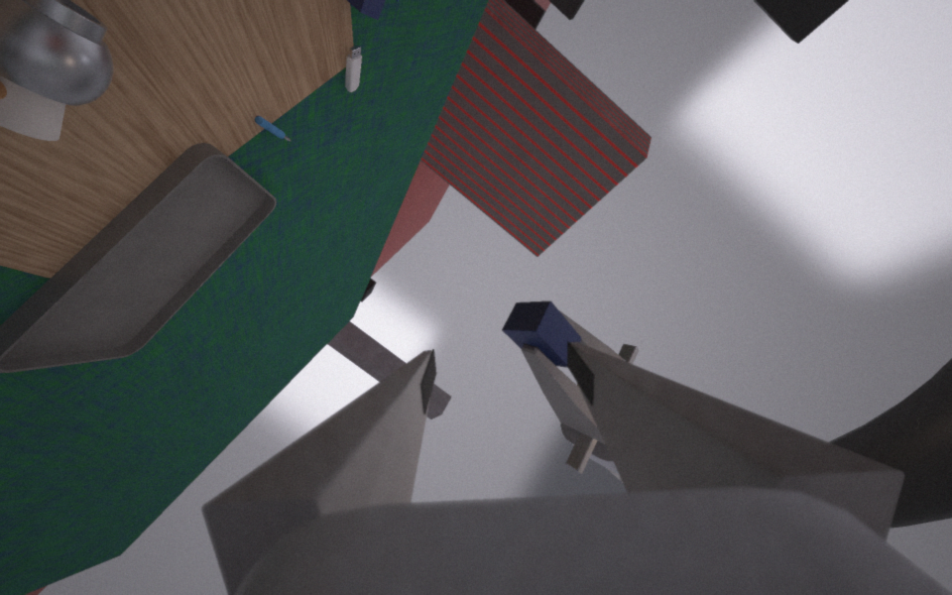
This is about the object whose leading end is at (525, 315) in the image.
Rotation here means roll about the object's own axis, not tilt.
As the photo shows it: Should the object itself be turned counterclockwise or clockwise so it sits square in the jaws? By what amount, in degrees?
clockwise, 8°
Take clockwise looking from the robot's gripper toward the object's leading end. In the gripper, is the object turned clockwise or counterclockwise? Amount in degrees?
clockwise, 8°
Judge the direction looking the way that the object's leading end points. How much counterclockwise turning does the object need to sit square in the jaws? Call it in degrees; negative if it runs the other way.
8
